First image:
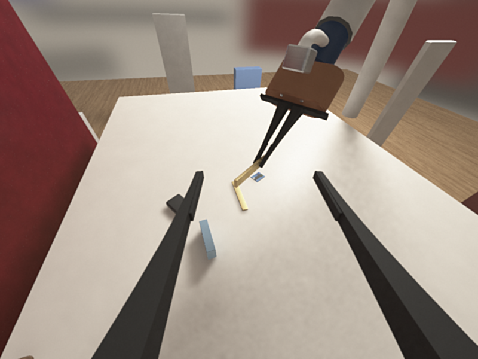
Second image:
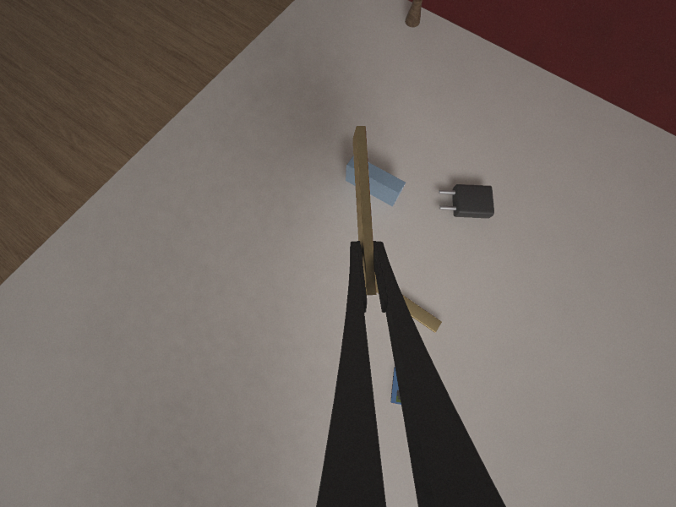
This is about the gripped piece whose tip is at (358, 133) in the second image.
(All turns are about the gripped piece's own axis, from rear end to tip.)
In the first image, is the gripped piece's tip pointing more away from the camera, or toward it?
Toward
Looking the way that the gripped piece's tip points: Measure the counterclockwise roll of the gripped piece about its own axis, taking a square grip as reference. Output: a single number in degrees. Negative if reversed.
-6
